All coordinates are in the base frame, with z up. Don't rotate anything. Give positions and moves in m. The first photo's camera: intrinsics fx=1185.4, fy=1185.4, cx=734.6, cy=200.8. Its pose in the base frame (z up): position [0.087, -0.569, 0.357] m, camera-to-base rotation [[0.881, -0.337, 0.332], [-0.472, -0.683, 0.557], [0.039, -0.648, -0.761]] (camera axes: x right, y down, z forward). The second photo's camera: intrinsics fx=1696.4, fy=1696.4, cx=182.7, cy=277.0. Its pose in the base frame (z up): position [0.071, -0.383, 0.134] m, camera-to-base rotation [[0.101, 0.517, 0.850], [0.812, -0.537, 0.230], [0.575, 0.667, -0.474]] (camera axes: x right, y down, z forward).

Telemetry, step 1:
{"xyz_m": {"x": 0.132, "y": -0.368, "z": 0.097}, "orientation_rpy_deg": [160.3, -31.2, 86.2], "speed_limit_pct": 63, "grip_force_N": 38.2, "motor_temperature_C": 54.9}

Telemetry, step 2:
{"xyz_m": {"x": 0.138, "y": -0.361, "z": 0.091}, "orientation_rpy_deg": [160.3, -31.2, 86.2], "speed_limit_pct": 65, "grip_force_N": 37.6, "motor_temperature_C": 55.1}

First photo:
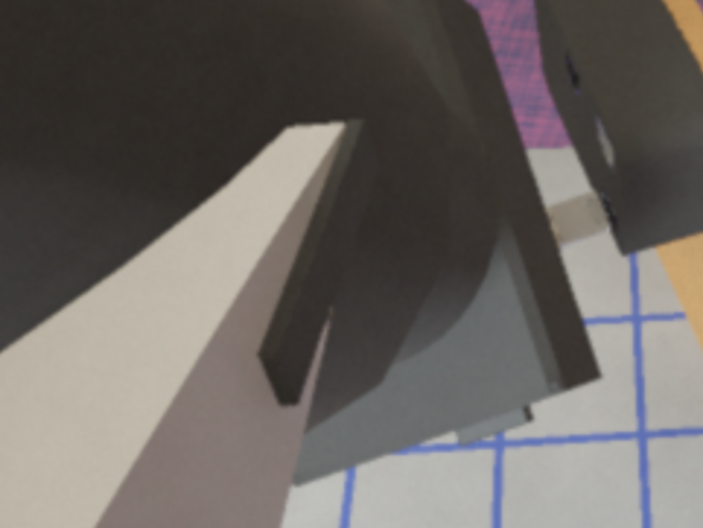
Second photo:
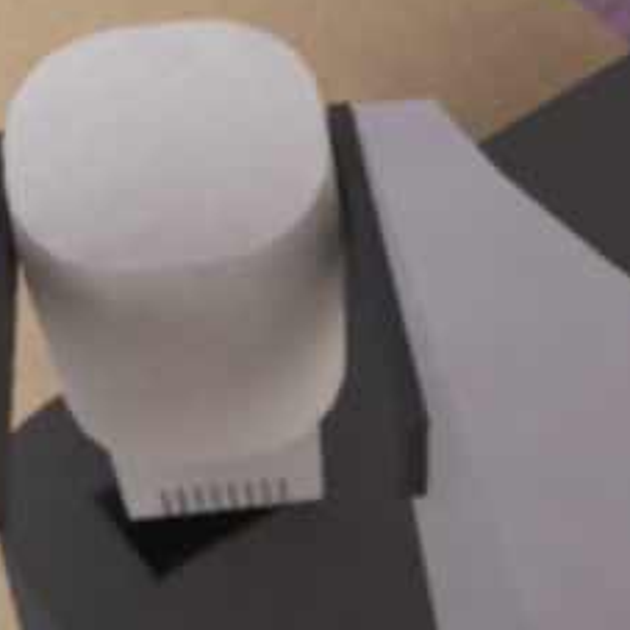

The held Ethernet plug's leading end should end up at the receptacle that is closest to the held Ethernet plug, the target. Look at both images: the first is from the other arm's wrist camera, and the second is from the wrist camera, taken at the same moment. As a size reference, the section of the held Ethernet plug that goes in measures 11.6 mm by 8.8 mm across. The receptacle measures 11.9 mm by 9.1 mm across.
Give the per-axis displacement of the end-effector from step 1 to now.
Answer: {"x": 0.006, "y": 0.007, "z": -0.006}

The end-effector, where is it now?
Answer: {"x": 0.138, "y": -0.361, "z": 0.091}
